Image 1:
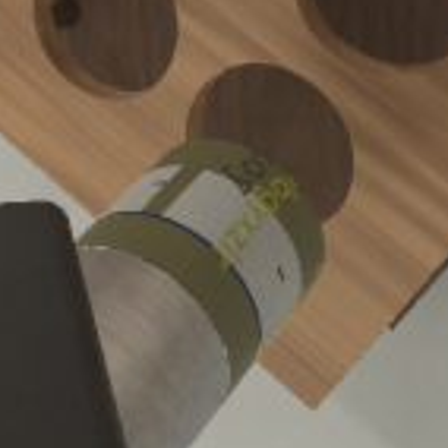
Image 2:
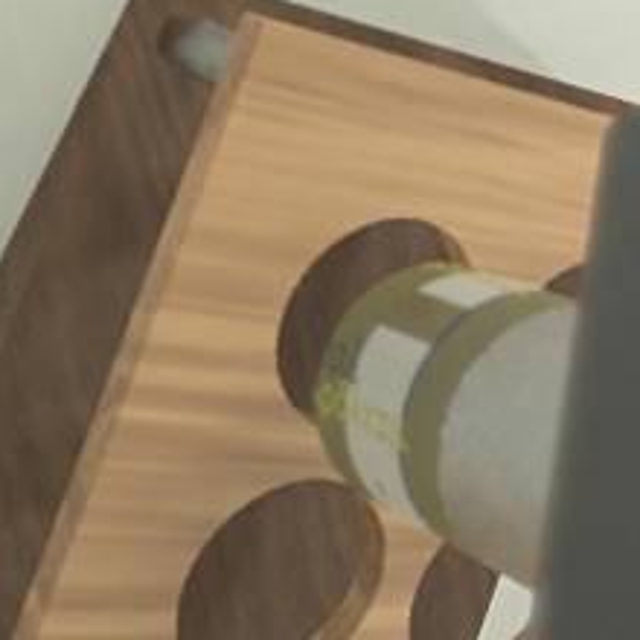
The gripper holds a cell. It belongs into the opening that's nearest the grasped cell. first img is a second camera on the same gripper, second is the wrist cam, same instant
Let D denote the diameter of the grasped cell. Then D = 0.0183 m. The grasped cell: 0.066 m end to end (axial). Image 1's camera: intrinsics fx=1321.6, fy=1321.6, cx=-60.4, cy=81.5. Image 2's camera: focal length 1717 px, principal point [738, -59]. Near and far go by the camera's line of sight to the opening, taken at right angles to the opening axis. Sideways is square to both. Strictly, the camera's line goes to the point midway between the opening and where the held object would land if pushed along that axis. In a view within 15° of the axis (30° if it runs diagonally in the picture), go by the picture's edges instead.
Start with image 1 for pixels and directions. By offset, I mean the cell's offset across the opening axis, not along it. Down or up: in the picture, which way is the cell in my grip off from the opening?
down
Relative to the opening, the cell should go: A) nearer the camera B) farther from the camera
B
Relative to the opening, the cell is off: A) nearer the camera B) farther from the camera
A
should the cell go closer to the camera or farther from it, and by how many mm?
farther from the camera, 1.1 mm
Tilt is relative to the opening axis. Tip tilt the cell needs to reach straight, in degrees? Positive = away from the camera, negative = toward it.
+8°
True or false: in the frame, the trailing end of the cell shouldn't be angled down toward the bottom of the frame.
True
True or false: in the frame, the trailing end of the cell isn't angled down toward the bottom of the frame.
False
